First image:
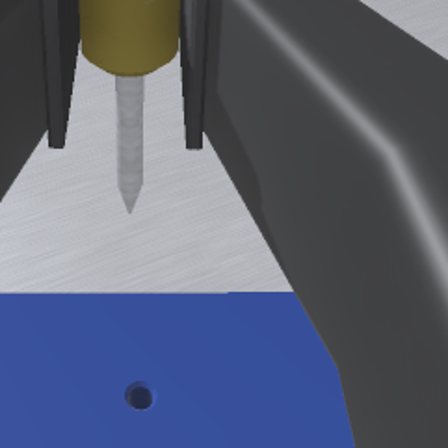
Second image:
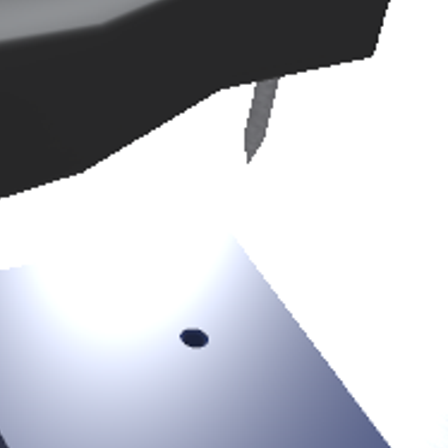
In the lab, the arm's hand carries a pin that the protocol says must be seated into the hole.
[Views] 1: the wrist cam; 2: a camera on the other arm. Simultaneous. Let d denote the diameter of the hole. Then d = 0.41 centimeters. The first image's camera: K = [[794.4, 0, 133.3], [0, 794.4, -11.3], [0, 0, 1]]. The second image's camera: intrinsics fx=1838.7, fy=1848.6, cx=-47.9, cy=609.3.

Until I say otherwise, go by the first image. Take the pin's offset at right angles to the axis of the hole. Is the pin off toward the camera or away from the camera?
away from the camera
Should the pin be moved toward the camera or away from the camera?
toward the camera
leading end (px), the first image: (129,212)
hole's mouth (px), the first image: (140,395)
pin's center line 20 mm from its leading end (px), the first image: (129,101)
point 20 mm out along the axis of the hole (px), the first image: (141,312)
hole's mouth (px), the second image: (194,338)
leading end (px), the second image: (247,163)
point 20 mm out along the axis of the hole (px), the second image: (214,252)
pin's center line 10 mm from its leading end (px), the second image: (259,114)
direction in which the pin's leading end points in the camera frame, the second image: [-0.08, 0.64, 0.77]
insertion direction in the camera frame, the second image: [-0.08, 0.64, 0.77]
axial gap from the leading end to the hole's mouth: 36.8 mm
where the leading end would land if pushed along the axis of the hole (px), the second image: (207,327)
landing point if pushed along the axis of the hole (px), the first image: (130,375)
